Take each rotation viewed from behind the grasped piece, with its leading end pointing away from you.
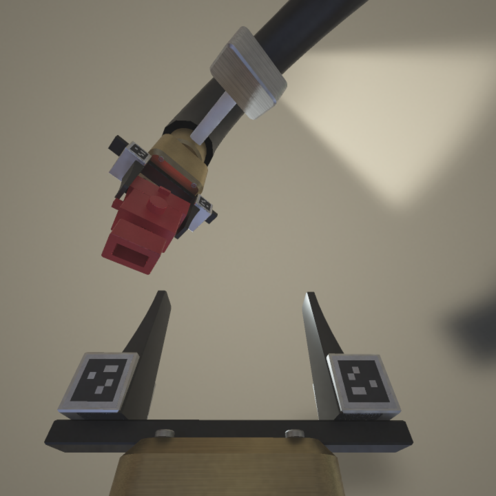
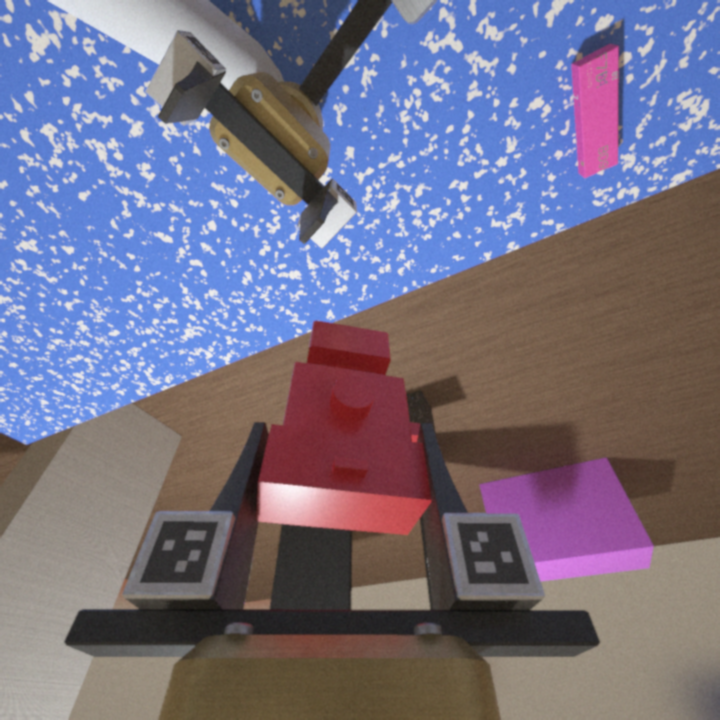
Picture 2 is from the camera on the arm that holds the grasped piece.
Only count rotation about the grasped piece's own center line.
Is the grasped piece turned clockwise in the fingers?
yes
